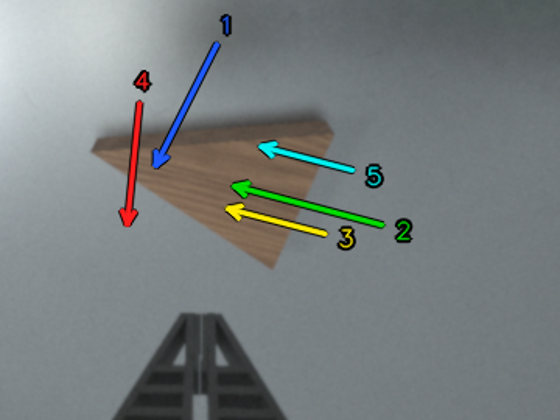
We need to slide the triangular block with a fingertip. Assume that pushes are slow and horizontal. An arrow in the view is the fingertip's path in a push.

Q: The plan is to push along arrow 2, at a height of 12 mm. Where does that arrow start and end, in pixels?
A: From (382, 225) to (234, 186)

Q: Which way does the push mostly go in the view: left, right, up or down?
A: left

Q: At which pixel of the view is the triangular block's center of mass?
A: (232, 181)

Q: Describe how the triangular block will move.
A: It slides along with almost no turn.
